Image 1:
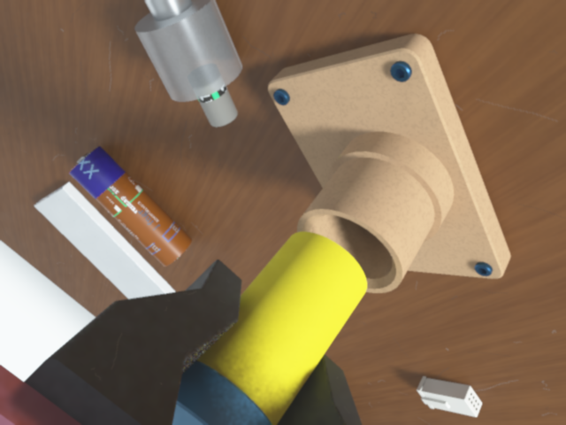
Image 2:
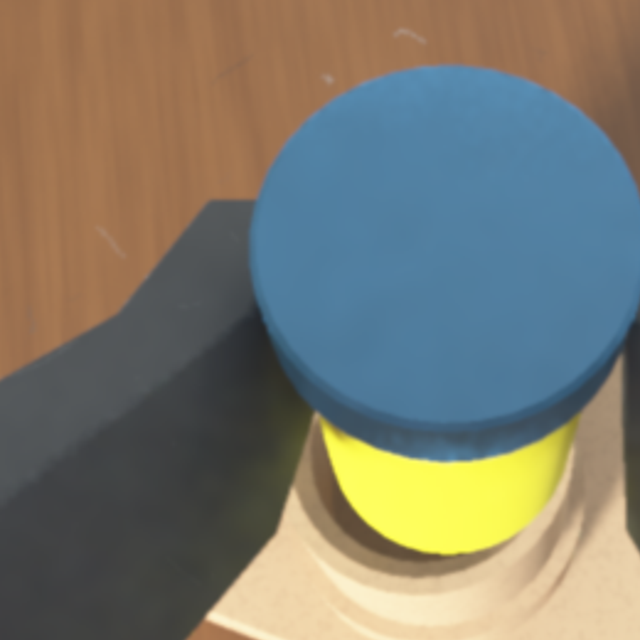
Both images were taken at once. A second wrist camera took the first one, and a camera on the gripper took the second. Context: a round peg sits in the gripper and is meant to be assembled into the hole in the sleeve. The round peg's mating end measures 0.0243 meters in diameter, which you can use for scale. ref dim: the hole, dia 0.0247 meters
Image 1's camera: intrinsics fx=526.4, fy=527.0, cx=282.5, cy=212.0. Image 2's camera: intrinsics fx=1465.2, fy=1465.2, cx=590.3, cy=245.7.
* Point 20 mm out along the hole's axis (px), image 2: (409, 388)
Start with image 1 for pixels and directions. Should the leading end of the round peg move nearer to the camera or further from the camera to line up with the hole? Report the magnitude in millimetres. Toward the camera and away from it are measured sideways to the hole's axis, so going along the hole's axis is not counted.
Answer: Further, 2.4 mm
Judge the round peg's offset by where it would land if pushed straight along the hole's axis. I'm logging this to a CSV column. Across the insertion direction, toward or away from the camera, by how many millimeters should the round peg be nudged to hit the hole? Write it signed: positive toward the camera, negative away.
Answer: -2.4
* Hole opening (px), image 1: (347, 253)
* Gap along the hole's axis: 8.8 mm
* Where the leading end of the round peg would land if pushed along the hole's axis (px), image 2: (455, 454)
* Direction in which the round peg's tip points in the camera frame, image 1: [0.56, -0.63, 0.53]
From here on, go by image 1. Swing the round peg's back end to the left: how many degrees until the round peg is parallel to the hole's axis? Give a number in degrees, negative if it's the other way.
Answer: -3
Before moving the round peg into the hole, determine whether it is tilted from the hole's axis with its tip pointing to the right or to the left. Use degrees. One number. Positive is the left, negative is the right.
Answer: -3
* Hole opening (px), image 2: (423, 443)
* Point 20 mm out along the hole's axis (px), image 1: (310, 308)
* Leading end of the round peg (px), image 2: (451, 432)
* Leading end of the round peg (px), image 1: (325, 266)
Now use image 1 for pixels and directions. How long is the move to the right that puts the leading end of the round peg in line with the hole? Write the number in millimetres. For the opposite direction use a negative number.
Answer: 2.8
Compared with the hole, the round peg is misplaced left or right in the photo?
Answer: Left
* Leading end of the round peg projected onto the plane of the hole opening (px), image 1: (341, 243)
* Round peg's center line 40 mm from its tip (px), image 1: (232, 390)
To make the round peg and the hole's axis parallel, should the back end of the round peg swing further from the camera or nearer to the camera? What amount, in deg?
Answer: Further, 1°
